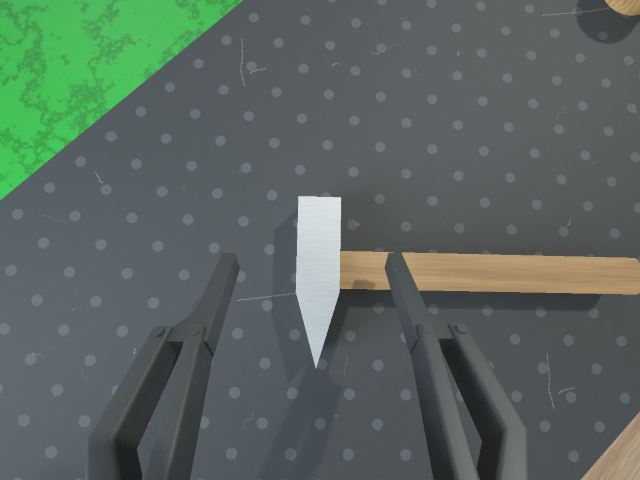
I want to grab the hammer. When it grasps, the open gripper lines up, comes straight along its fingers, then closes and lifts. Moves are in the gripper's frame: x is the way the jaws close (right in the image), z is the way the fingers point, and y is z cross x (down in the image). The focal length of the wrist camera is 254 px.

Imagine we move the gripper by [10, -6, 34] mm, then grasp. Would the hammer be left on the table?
No.
